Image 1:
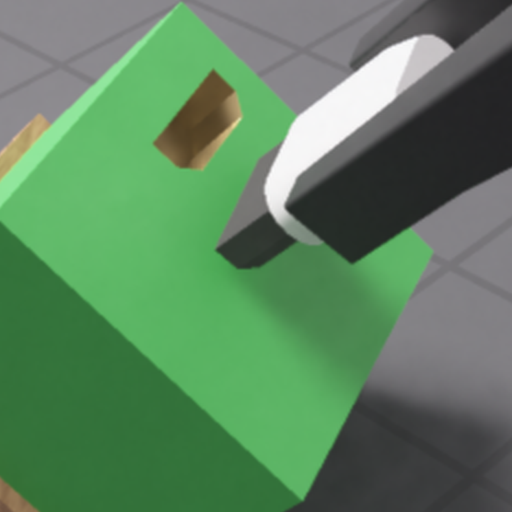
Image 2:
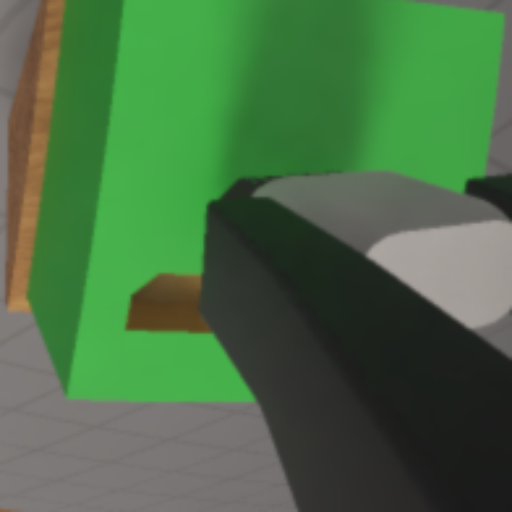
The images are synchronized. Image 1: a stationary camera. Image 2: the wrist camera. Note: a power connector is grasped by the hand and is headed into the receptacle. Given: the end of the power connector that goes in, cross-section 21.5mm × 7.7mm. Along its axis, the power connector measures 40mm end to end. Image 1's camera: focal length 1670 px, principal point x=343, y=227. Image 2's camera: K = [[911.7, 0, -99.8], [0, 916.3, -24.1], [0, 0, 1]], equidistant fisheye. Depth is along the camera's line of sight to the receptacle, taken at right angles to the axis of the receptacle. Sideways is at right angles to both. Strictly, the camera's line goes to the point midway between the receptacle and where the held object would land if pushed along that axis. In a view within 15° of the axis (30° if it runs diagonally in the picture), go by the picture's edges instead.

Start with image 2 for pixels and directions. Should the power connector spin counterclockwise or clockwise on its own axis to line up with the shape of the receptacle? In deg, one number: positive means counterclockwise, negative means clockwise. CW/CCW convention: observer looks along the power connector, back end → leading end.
-6
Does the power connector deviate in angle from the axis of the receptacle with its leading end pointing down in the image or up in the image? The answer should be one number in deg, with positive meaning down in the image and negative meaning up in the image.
1
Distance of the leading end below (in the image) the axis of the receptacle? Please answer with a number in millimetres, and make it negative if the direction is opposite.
-14
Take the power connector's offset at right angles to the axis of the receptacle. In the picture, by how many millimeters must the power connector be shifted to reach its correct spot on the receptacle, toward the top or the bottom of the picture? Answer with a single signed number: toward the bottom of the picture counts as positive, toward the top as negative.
+14 mm
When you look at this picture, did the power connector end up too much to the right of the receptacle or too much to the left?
right
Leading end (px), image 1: x=254, y=219
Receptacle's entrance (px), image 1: x=203, y=123
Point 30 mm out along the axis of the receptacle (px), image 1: x=323, y=20
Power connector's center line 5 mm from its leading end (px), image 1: x=275, y=205
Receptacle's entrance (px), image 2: x=207, y=304
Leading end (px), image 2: x=288, y=202
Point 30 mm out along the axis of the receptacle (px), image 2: x=293, y=394
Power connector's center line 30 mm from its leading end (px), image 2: x=397, y=257
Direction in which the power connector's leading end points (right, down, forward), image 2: [0.01, 0.04, 1.00]
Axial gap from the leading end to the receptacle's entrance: 1 mm
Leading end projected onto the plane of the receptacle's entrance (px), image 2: x=284, y=201
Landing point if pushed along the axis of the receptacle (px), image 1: x=250, y=223
